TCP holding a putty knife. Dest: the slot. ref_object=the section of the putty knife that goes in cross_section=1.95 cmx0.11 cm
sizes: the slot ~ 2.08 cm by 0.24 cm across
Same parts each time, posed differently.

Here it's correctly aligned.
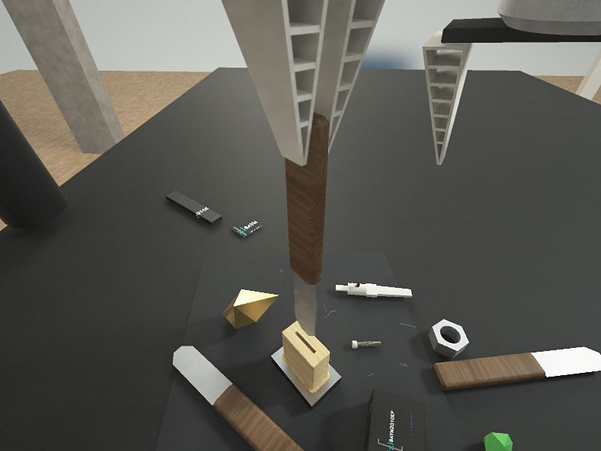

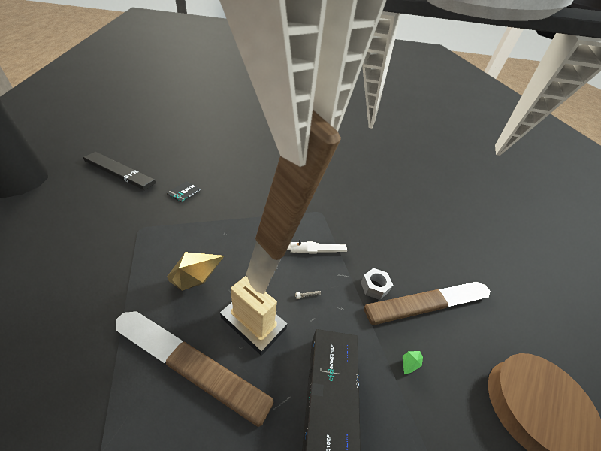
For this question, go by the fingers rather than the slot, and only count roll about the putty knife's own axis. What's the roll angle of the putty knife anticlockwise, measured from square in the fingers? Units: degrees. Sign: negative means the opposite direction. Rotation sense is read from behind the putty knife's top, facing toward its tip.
5.5

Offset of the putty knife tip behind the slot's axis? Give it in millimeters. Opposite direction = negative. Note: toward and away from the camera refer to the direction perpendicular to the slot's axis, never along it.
-0.2

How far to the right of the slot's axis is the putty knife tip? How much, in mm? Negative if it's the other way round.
0.0
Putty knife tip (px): (253, 288)
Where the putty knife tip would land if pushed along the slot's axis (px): (253, 295)
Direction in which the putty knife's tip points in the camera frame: [-0.30, 0.55, 0.78]

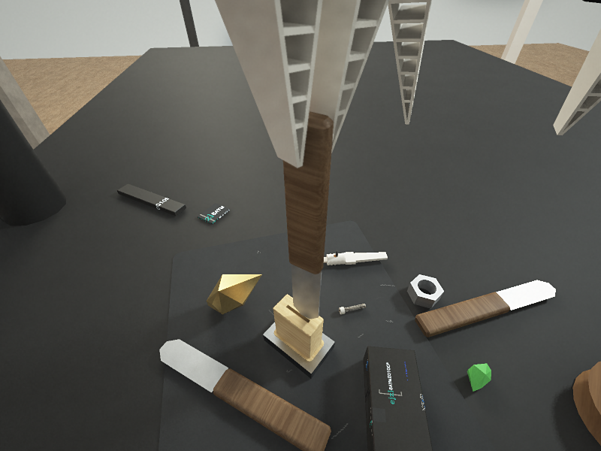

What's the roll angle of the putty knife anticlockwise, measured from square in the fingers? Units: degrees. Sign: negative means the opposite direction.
19.7

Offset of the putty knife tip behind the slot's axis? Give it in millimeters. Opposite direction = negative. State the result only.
-2.6

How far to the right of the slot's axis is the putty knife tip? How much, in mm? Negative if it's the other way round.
5.7
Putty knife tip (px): (305, 316)
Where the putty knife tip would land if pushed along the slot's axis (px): (305, 316)
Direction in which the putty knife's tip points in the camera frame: [0.00, 0.70, 0.71]

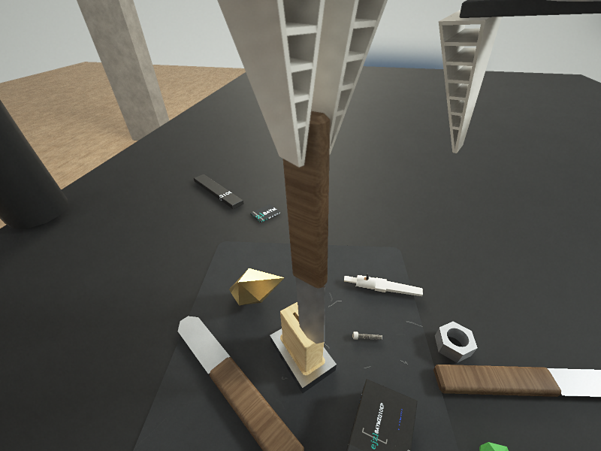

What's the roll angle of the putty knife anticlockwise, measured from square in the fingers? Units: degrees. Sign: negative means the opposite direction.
11.7

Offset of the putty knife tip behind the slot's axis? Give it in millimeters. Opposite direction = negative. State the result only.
-15.3

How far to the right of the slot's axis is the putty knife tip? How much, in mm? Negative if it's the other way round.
7.3
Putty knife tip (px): (312, 340)
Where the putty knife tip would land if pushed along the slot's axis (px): (311, 343)
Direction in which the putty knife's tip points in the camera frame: [0.04, 0.79, 0.61]

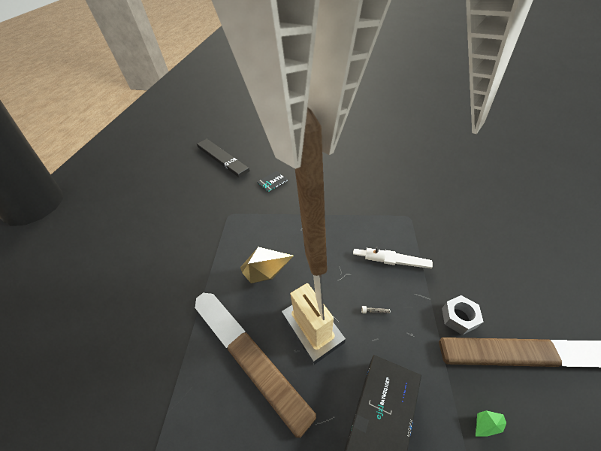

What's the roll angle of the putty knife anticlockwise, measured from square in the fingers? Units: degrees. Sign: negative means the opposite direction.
-27.8

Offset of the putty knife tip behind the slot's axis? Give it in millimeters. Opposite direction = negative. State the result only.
-7.4

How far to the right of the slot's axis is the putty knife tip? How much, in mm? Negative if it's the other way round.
6.4
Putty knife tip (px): (320, 313)
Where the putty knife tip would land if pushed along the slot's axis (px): (320, 314)
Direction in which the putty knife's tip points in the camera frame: [0.08, 0.69, 0.72]

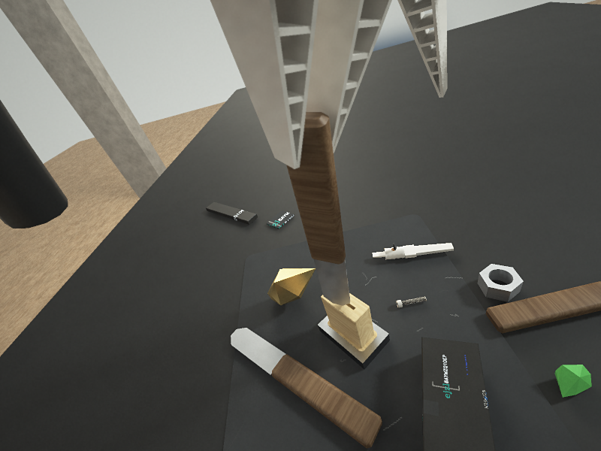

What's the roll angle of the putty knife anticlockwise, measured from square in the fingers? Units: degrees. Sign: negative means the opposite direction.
27.2

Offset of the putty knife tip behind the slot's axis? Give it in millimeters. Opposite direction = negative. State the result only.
-1.5

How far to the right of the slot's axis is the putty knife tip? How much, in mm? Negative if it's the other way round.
-4.9
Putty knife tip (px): (337, 304)
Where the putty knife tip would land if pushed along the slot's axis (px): (338, 304)
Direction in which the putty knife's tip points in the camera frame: [0.18, 0.64, 0.74]

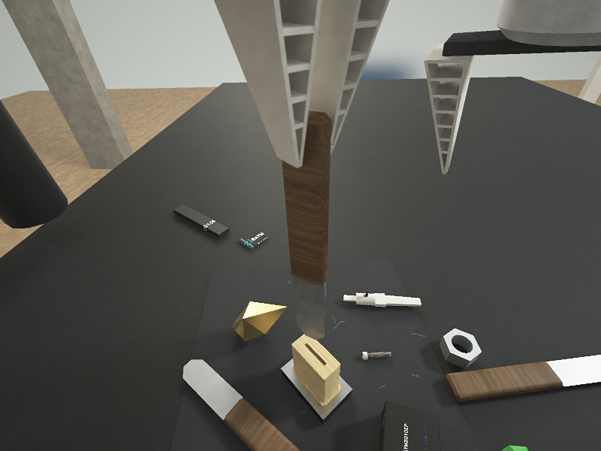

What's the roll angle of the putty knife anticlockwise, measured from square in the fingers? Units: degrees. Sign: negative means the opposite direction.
21.1

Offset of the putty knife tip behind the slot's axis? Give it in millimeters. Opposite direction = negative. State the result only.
1.3

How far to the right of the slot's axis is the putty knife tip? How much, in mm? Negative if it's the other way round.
-2.9
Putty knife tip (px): (310, 337)
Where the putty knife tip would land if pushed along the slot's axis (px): (311, 352)
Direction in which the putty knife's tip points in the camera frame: [0.03, 0.78, 0.62]

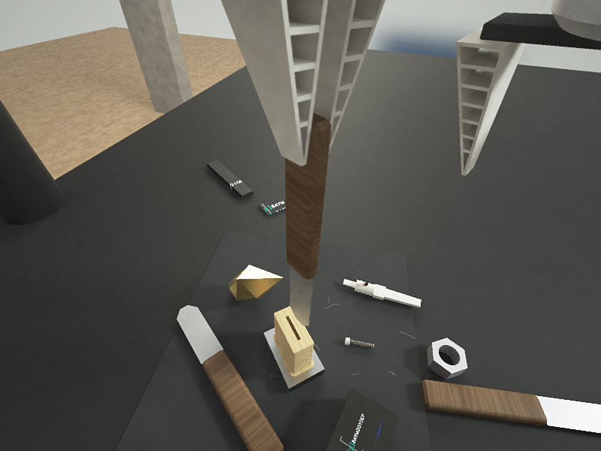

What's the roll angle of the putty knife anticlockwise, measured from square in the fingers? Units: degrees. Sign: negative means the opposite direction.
0.0

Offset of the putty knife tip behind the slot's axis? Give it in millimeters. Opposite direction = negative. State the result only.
-0.6

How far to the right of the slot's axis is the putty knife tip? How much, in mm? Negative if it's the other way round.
4.5
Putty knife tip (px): (299, 321)
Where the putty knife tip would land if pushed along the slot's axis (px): (299, 328)
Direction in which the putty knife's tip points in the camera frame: [-0.03, 0.72, 0.69]
